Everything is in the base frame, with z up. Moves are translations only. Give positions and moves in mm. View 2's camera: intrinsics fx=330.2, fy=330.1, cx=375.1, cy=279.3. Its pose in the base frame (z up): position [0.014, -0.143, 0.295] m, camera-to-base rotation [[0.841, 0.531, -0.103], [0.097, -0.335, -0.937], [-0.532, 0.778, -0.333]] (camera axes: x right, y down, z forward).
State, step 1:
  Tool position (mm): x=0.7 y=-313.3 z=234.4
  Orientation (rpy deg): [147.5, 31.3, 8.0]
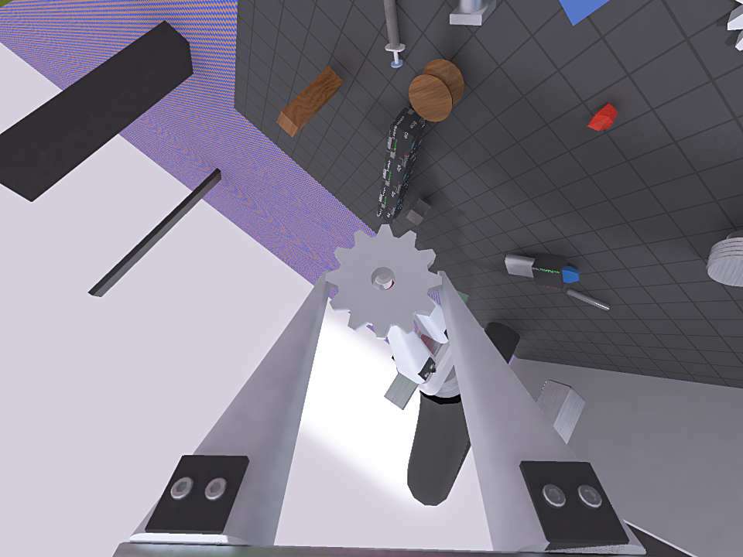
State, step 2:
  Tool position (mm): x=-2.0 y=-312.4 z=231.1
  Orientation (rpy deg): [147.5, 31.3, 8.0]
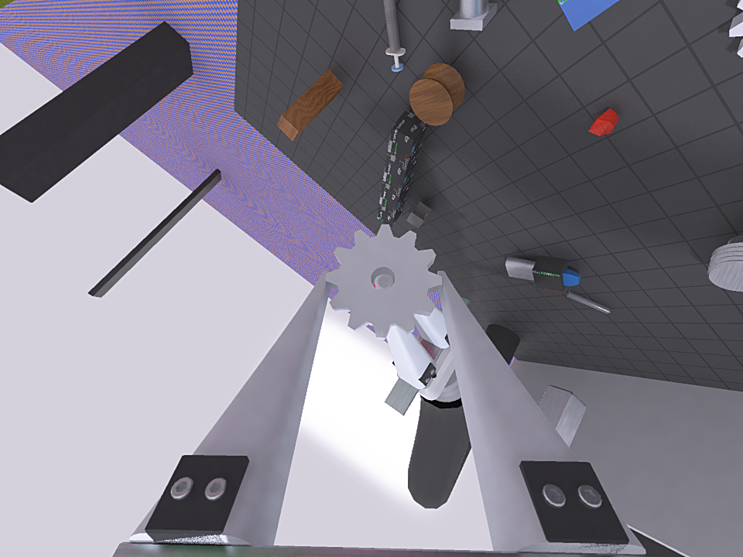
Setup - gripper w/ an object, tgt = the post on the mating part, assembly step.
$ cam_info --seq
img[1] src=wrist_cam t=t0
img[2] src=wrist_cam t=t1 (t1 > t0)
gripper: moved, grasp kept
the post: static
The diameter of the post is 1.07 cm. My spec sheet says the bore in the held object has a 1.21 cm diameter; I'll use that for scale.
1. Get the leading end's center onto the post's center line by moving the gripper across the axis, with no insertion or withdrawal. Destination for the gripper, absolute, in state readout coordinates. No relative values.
x=-3.3 y=-312.0 z=229.4

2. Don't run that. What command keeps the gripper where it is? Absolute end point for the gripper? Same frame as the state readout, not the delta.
x=-2.0 y=-312.4 z=231.1

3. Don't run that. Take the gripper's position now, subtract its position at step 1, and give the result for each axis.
x=-2.7 y=0.9 z=-3.3
